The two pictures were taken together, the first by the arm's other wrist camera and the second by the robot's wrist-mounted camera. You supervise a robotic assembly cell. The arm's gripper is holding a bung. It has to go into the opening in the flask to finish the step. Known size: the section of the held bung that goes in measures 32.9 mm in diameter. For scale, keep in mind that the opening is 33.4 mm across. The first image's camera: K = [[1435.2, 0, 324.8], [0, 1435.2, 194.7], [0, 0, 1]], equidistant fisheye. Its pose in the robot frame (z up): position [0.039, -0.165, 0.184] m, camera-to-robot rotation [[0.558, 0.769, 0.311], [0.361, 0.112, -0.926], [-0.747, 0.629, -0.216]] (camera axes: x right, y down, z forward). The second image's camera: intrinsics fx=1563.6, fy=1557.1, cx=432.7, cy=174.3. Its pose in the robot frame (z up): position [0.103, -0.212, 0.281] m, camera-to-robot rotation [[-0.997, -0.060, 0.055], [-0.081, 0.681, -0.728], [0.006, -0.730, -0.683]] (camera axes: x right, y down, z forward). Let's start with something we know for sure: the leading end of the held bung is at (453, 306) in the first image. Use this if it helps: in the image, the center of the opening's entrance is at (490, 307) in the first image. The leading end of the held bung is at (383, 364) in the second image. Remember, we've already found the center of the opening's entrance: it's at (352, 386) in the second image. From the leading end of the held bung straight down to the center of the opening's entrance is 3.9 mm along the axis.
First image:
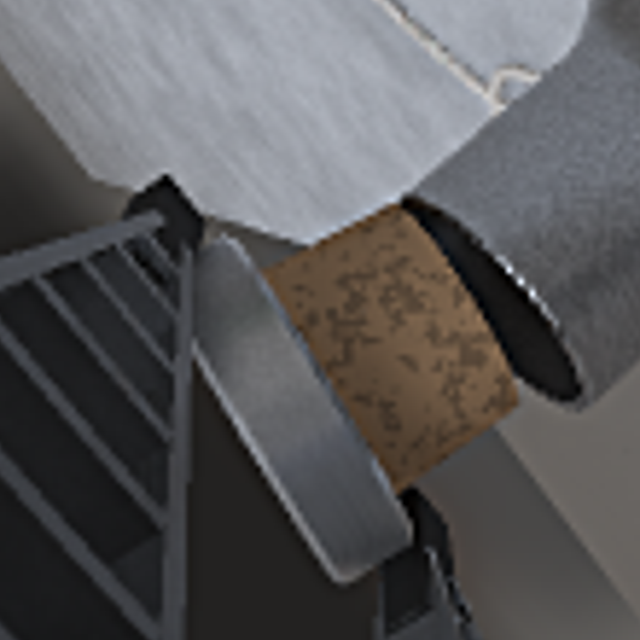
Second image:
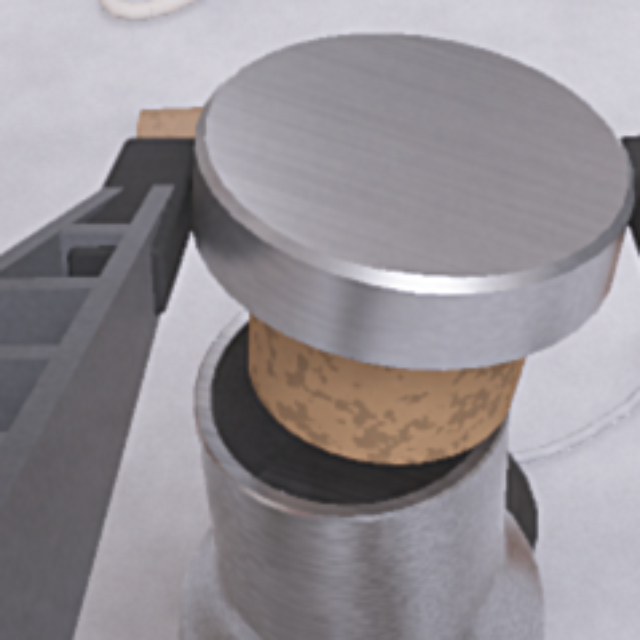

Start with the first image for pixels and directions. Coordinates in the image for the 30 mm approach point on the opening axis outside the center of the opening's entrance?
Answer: (318, 459)
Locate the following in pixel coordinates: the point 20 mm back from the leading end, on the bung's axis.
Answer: (321, 387)
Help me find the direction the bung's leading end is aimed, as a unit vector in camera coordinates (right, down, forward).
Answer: [0.85, -0.51, 0.12]
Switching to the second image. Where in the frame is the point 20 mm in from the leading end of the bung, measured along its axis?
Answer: (405, 229)
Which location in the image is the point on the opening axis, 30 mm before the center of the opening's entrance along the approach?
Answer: (344, 203)
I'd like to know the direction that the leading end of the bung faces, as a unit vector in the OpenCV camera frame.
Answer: [-0.14, 0.81, 0.57]
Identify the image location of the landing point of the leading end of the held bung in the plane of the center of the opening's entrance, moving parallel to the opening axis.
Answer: (383, 386)
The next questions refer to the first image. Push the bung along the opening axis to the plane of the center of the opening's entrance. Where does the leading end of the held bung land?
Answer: (475, 286)
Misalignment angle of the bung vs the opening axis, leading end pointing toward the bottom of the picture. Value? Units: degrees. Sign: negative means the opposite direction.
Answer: 9.8
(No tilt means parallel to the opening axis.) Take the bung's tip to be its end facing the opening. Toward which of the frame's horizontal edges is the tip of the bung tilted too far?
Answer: Toward the bottom edge
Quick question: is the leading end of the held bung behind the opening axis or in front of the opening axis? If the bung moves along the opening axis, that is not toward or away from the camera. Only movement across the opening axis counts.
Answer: In front
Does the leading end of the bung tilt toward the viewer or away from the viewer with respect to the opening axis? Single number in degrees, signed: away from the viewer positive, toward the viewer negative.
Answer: -4.4
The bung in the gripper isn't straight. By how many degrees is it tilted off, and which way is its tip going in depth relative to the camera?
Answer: 4.4°, tip toward the camera
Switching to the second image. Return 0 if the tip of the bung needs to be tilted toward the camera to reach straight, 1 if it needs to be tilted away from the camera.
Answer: 1
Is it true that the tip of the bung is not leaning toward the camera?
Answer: No
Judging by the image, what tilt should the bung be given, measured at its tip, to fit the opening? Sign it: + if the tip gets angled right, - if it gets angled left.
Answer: 7.9°
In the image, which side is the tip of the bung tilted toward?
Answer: Left
